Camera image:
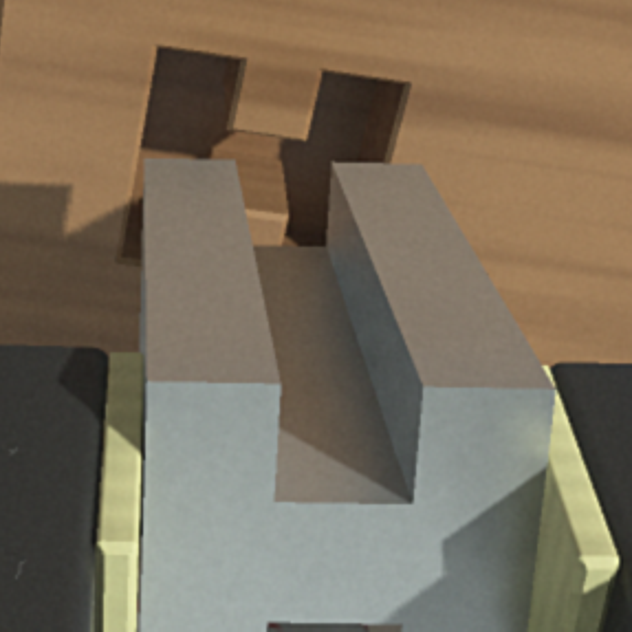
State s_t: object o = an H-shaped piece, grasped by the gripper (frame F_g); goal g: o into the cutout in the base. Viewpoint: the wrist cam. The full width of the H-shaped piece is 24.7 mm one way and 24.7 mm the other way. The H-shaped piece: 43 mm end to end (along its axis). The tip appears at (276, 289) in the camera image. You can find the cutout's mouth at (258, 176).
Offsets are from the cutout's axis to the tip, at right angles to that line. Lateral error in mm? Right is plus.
1 mm

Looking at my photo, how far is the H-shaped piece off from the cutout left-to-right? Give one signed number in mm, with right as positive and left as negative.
+1 mm

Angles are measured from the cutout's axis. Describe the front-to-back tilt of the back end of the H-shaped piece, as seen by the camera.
Leaning toward the camera

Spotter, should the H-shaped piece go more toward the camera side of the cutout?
Yes

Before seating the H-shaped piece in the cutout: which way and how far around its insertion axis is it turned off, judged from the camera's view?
counterclockwise 7°

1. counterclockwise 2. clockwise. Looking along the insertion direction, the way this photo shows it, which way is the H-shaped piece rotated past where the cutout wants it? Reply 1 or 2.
1

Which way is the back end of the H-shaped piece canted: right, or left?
It's canted right.

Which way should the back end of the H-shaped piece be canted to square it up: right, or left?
It should be canted left.
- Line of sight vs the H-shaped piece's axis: 24°
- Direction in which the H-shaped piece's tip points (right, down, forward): [-0.01, -0.28, 0.96]
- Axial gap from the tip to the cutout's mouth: 20 mm
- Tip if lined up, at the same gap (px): (268, 284)
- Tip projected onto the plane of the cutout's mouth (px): (265, 180)
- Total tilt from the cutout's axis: 11°
